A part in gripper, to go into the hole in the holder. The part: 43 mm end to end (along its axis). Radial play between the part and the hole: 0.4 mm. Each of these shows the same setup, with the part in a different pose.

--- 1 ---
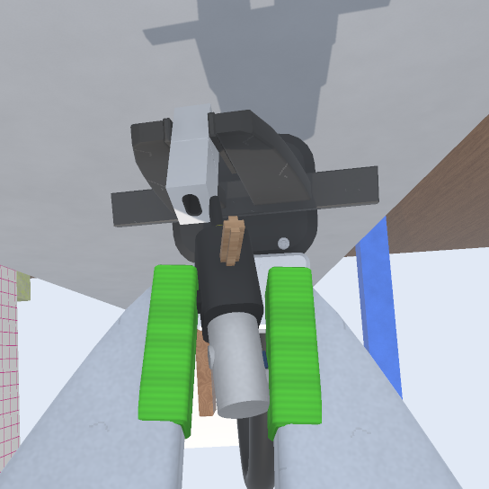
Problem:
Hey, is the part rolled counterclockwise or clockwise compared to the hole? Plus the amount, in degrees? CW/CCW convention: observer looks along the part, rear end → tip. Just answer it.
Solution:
14° clockwise

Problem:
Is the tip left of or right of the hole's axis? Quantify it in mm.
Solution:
4.5 mm right

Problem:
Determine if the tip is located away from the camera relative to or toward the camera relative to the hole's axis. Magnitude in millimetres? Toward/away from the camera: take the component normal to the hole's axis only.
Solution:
2.3 mm toward
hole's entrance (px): (192, 205)

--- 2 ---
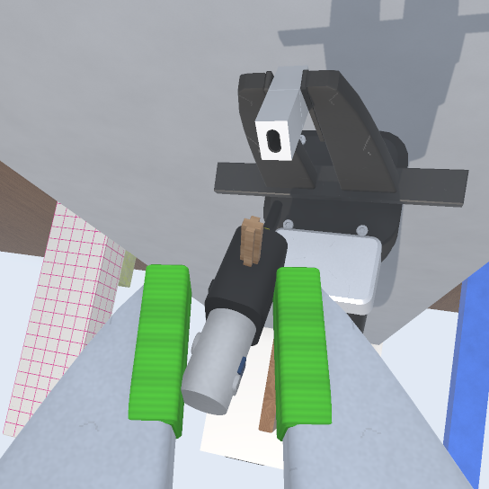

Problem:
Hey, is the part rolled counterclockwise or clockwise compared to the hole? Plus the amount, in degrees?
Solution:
13° clockwise

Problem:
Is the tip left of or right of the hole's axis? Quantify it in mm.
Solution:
5.9 mm right

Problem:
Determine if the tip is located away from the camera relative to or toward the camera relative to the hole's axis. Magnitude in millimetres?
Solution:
9.6 mm toward
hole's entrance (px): (273, 141)

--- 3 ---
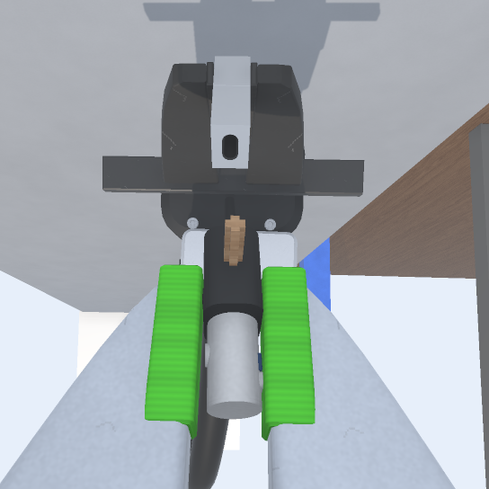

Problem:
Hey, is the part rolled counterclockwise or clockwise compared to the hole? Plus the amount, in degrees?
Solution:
2° clockwise

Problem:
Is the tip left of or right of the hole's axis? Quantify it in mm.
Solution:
0.2 mm right

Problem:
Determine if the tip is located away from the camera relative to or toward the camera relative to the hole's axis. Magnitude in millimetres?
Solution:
1.9 mm away
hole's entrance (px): (230, 147)

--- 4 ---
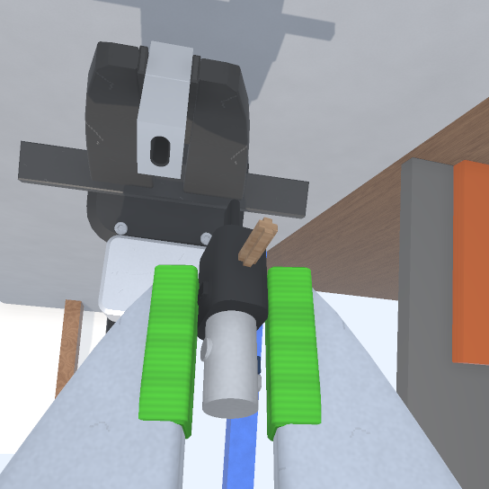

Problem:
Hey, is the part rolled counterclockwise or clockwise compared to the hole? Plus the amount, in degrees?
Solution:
11° clockwise

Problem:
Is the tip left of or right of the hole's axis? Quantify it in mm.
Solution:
14.4 mm right

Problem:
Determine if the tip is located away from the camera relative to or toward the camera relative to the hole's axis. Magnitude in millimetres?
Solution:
12.4 mm away
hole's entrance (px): (160, 151)

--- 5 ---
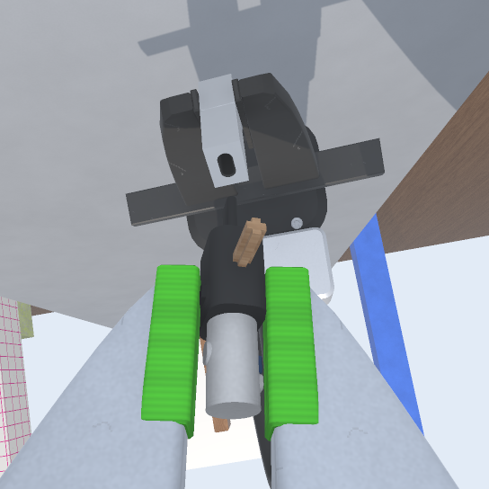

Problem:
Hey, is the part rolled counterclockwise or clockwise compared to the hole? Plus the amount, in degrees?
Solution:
26° clockwise

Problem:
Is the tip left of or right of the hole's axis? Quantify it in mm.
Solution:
0.2 mm left

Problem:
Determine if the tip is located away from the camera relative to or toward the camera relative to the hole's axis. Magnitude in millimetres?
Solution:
2.1 mm toward
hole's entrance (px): (226, 165)

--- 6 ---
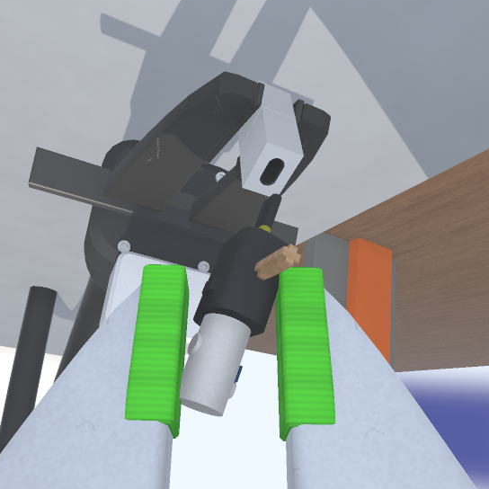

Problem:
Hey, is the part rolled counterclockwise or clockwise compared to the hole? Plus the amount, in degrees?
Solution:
6° clockwise

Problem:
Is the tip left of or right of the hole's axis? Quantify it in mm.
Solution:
0.7 mm left

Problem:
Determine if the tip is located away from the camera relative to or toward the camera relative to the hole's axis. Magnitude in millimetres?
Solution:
1.2 mm away
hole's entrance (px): (272, 172)

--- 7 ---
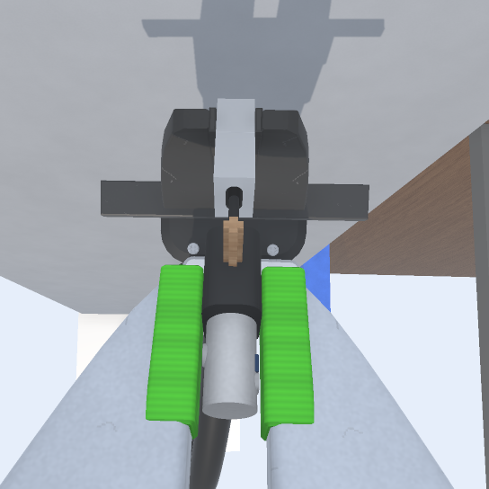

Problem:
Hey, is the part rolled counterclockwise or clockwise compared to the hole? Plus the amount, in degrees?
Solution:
0°

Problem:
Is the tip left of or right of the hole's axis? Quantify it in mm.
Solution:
0.0 mm

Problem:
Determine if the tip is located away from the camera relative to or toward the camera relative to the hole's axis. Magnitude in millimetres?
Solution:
0.0 mm
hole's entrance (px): (234, 198)

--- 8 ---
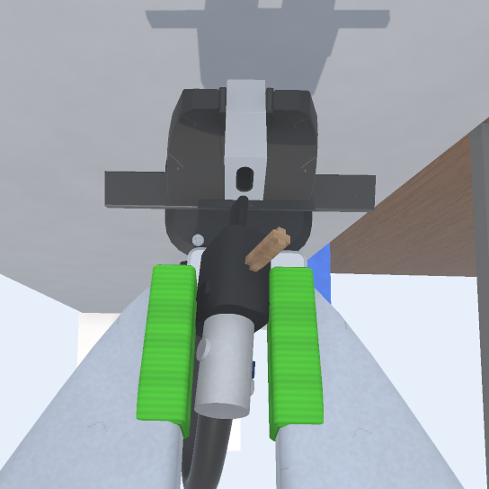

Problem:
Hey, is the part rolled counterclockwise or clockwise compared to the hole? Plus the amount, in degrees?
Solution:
27° clockwise

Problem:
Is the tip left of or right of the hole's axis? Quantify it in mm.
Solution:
1.0 mm left

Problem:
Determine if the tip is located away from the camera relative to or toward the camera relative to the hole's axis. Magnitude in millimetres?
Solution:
2.7 mm away
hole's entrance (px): (244, 179)
